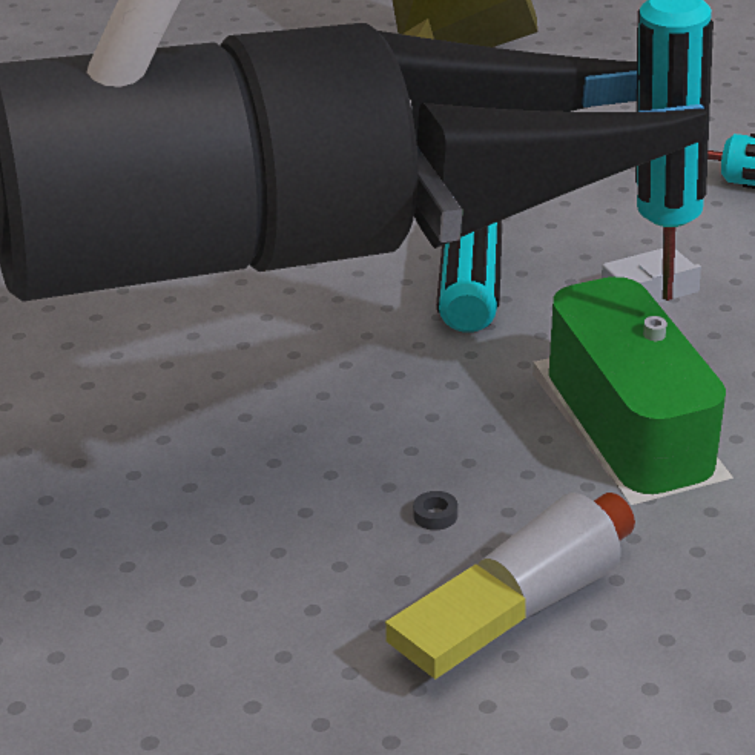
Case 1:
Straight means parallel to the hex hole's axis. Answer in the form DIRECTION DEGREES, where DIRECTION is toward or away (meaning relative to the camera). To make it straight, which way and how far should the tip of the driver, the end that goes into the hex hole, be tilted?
toward 2
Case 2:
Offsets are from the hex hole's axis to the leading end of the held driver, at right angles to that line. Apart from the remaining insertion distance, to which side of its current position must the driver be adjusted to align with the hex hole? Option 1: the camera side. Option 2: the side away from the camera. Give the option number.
1
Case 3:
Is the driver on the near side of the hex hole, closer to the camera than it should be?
No
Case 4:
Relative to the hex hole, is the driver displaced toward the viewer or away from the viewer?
Away from the viewer
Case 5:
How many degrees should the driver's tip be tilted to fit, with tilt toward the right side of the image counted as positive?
-4°
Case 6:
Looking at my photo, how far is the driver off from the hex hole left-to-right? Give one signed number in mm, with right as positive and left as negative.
+3 mm
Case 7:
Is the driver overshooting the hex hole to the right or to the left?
right
